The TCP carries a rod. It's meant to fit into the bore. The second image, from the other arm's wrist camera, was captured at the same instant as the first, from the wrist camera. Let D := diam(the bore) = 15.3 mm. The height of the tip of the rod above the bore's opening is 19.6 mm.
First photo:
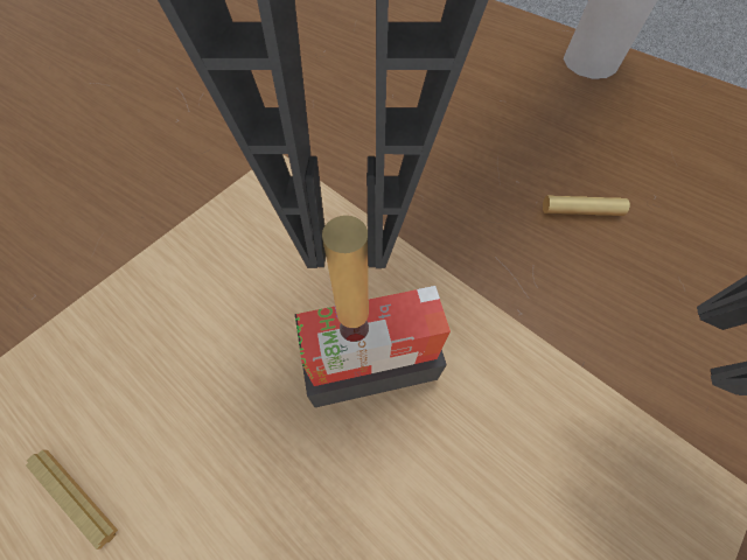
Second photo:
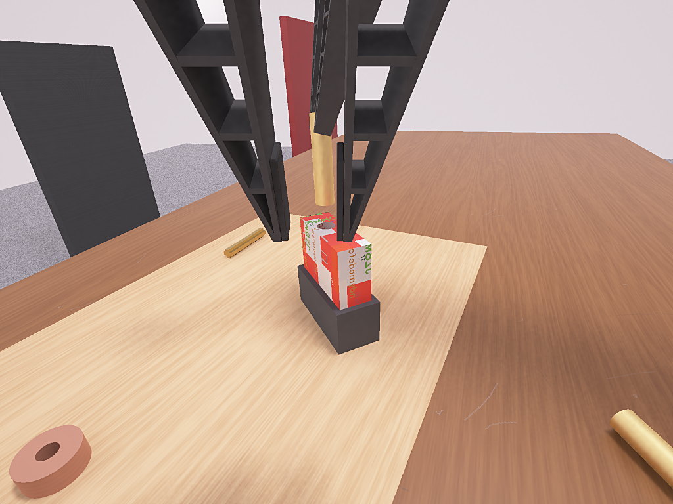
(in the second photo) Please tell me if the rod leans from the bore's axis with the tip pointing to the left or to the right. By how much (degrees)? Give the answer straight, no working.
0.1 degrees right
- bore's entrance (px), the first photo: [354, 327]
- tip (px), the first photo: [352, 313]
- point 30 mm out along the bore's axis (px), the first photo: [351, 304]
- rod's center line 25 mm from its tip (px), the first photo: [350, 289]
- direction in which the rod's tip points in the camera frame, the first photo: [-0.01, 0.46, 0.89]
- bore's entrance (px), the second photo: [326, 225]
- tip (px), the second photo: [325, 202]
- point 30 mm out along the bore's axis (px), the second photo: [324, 190]
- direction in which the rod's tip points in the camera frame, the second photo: [0.04, 0.89, 0.45]
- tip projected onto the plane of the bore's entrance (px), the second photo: [326, 225]
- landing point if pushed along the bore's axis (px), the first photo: [354, 327]
